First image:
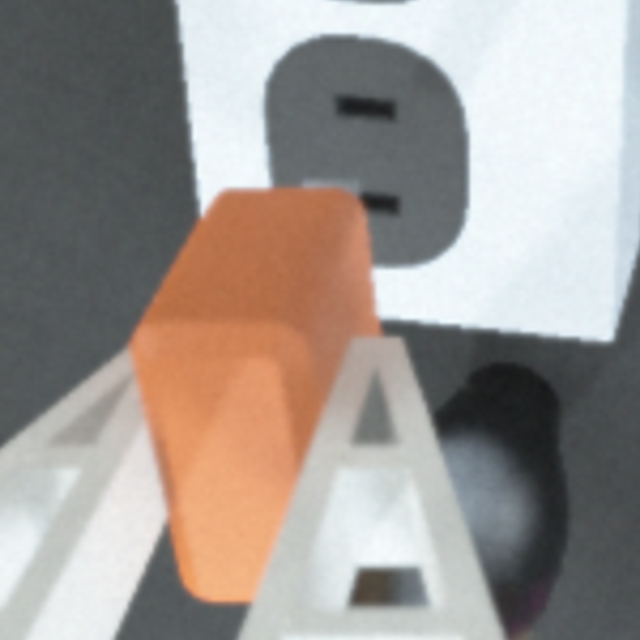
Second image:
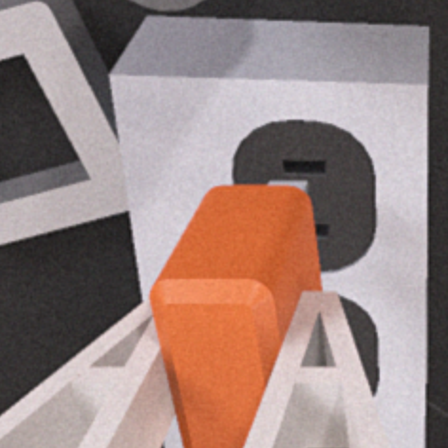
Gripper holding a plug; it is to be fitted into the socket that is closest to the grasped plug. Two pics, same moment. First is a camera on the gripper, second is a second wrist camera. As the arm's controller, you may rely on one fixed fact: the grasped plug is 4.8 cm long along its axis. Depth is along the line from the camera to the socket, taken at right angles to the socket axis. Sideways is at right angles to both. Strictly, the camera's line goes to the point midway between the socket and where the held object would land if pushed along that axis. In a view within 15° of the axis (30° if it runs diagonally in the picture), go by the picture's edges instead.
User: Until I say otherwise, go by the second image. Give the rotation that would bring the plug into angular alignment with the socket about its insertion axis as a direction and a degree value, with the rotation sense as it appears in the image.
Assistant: clockwise 4 deg
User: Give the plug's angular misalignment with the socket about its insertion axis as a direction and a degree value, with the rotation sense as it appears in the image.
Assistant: anticlockwise 4 deg
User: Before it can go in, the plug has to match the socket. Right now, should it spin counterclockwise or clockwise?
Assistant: clockwise
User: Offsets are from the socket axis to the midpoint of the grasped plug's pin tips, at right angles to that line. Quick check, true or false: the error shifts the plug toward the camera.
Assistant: True
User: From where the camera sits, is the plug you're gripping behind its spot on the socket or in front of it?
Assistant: In front
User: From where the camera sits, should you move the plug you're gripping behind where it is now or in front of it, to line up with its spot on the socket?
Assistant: Behind
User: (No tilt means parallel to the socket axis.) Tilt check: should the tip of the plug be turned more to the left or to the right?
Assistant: left
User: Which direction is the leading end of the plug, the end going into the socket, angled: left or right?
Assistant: right
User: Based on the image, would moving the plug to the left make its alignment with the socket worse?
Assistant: Yes
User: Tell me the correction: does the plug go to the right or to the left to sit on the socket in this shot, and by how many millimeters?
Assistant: To the right, 1 millimeter
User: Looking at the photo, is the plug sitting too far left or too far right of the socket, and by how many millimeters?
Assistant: Too far left, 1 mm
